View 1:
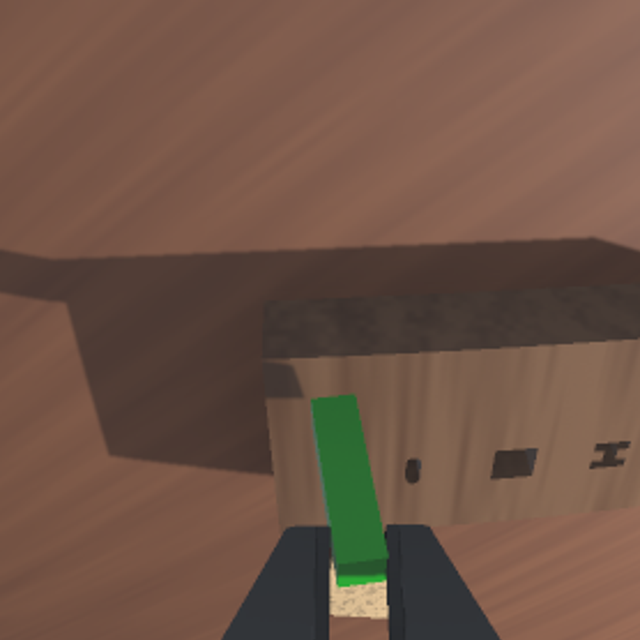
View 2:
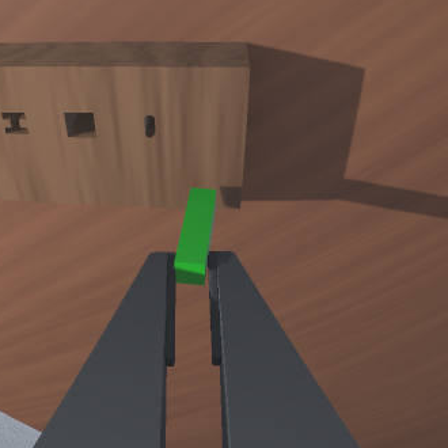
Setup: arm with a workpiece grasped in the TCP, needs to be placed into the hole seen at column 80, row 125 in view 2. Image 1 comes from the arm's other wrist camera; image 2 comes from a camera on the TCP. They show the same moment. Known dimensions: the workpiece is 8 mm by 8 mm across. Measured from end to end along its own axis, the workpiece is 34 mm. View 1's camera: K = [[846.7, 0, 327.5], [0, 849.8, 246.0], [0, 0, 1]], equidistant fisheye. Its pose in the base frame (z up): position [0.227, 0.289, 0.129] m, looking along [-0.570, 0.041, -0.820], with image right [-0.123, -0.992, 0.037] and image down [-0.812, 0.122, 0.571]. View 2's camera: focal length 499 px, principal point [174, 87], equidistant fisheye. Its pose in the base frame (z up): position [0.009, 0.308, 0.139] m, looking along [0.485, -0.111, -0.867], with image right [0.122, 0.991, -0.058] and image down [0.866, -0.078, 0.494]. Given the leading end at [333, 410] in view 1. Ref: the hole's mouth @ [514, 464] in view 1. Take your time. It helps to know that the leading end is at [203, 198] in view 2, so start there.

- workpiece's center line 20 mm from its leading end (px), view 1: [349, 502]
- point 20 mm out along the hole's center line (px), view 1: [533, 541]
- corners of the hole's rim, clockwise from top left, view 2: [63, 112], [93, 112], [96, 138], [67, 137]
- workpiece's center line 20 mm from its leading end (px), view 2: [195, 240]
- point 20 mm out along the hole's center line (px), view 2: [64, 166]
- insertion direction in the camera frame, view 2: [0.06, -0.49, 0.87]
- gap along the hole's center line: 5 mm
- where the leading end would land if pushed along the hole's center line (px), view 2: [203, 189]
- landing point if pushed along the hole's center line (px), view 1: [332, 392]

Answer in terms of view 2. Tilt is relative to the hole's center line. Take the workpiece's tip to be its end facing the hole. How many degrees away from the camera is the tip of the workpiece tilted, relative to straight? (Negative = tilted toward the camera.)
4.2°

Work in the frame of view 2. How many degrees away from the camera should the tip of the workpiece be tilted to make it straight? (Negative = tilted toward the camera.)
-4.2°

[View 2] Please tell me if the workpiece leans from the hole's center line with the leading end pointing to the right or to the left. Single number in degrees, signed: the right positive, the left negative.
6.3

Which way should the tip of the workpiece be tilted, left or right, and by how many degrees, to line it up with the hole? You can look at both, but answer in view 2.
Left, 6.3 degrees

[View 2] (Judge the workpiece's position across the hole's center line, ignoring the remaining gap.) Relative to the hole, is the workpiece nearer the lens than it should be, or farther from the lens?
Farther

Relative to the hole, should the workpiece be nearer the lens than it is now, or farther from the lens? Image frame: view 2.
Nearer

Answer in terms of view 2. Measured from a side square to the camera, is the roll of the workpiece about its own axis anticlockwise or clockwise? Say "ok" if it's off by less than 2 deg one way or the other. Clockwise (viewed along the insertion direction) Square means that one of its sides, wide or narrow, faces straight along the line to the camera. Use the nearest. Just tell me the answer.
anticlockwise

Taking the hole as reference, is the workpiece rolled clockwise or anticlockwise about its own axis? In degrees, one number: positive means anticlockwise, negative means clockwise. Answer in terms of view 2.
0.0

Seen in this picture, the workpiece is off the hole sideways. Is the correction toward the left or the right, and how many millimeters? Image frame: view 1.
Toward the right, 33 mm

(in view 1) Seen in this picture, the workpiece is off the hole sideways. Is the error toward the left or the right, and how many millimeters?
Toward the left, 33 mm

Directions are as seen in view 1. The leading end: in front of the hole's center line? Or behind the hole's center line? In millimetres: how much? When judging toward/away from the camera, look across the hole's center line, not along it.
30 mm in front
